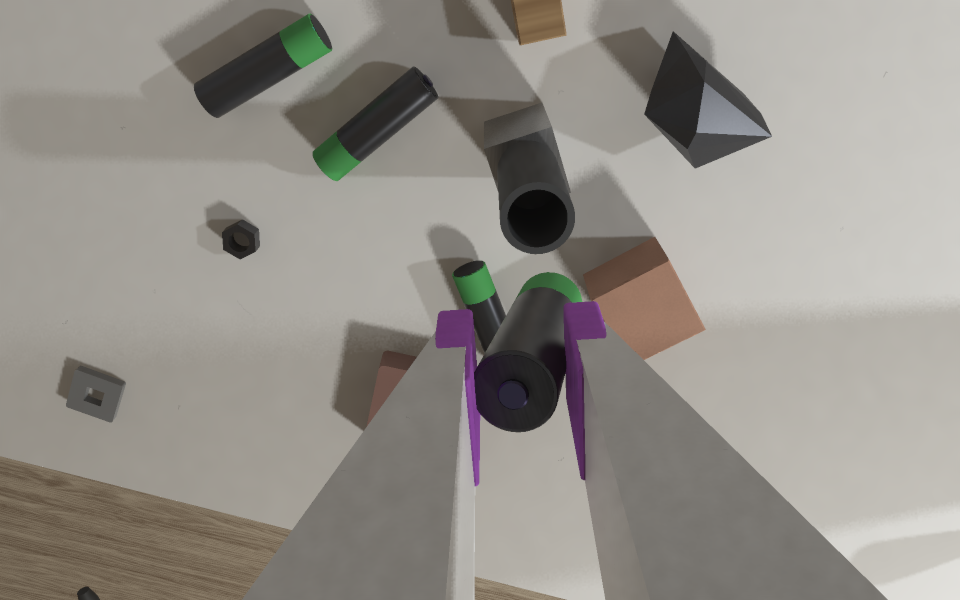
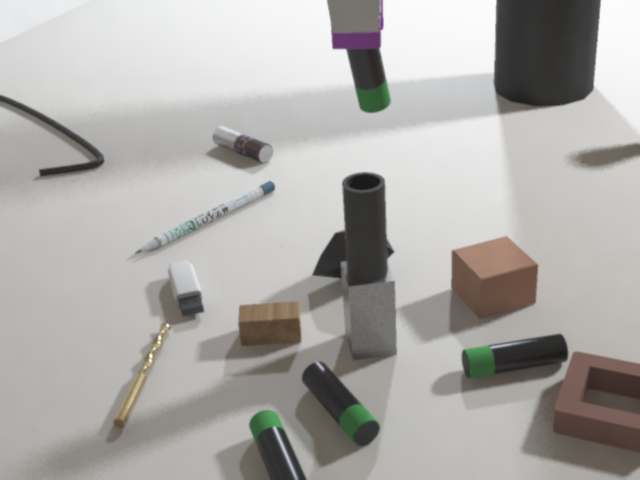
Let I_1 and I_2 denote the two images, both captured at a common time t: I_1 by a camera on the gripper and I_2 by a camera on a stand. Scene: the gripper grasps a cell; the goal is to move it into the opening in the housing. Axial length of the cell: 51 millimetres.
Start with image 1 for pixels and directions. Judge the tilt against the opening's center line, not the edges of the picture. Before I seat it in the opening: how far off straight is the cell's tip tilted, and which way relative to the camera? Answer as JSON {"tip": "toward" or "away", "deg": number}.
{"tip": "away", "deg": 10}
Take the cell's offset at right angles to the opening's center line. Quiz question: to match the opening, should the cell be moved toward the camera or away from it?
Toward it
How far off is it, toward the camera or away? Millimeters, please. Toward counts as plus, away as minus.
-6.7 mm
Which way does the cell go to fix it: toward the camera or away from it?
Toward the camera, 6.7 mm.
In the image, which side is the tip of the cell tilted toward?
Right
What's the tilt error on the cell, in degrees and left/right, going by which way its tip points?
10° right
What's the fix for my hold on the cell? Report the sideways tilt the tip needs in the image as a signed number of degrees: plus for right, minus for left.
-10°
